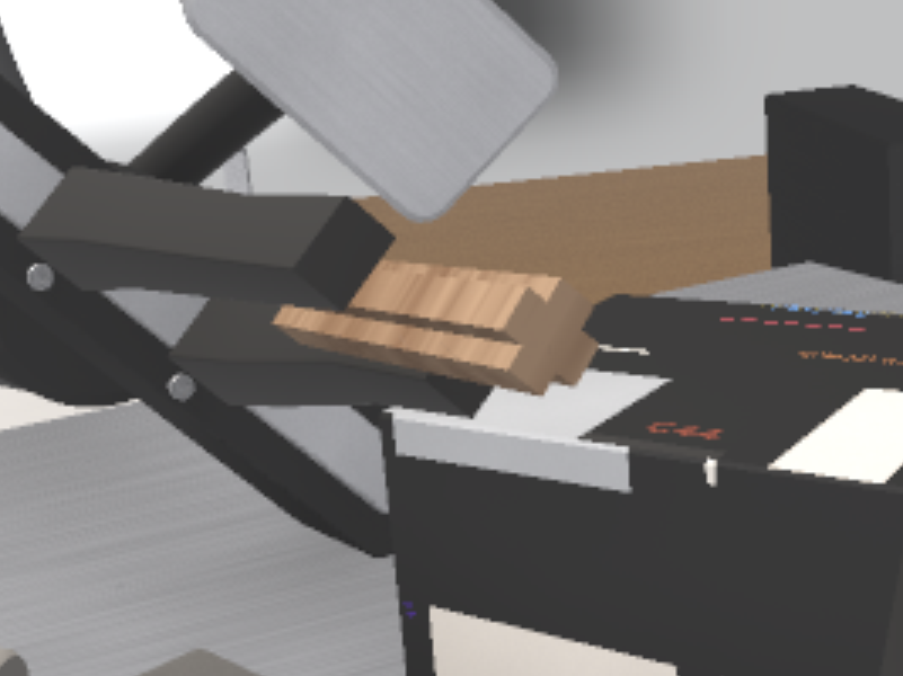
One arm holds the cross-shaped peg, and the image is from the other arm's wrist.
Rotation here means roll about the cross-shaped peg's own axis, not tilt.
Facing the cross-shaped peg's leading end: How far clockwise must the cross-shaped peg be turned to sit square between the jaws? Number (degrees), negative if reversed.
4
